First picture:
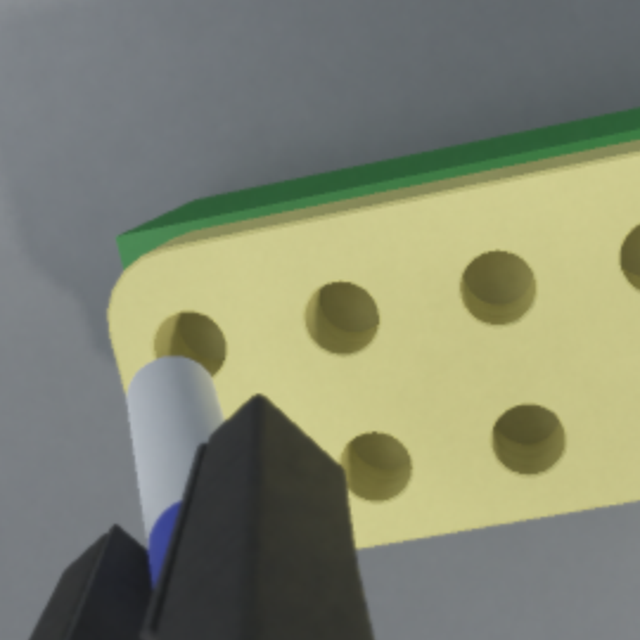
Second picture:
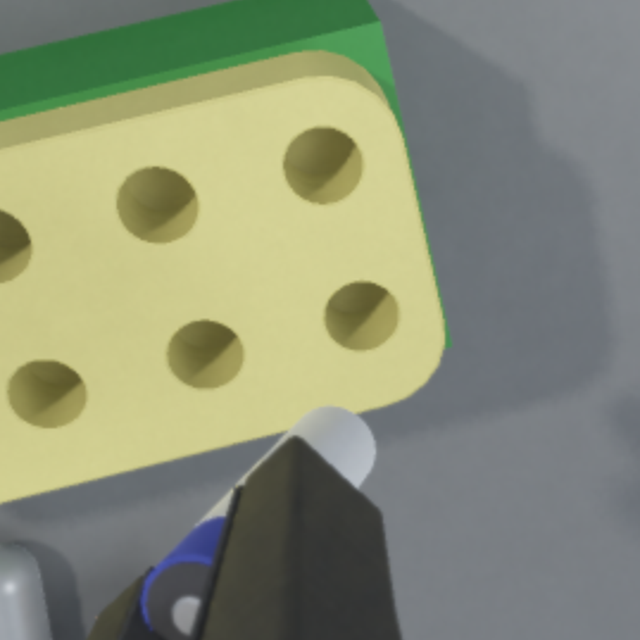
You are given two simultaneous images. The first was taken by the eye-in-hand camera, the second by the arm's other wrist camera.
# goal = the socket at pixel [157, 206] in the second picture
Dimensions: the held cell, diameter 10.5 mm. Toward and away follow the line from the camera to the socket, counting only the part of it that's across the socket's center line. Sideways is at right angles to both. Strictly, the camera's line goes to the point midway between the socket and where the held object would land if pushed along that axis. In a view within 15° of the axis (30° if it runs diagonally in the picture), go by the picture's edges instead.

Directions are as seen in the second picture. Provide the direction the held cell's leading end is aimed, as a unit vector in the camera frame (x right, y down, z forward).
[0.18, -0.26, 0.95]
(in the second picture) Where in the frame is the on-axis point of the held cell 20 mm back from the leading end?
(282, 508)
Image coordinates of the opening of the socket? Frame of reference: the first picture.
(375, 467)
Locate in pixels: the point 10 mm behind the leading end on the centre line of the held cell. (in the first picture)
(179, 430)
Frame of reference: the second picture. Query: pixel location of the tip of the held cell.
(334, 446)
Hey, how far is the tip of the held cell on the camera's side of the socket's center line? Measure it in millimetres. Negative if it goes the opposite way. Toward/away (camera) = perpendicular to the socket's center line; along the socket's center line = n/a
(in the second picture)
-19
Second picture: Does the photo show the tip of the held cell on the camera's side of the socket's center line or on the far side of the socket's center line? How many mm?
19 mm to the far side
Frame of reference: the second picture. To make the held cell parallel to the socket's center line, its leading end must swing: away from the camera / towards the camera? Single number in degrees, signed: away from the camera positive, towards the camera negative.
-8
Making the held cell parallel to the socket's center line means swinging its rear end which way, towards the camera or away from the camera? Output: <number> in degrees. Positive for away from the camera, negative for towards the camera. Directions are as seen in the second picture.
+8
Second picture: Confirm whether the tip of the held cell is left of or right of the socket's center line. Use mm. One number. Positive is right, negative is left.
+22
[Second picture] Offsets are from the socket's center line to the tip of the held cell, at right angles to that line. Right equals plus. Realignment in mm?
-22 mm
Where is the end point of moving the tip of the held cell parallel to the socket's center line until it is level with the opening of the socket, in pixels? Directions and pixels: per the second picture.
(317, 335)
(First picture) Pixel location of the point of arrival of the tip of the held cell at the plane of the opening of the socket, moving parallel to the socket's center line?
(232, 333)
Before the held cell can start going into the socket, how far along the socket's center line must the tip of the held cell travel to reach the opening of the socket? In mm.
34 mm
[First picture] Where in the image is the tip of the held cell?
(171, 395)
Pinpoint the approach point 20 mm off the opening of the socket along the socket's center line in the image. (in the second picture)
(148, 256)
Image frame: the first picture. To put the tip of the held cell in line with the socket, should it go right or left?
right
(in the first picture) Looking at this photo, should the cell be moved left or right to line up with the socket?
It should be moved right.
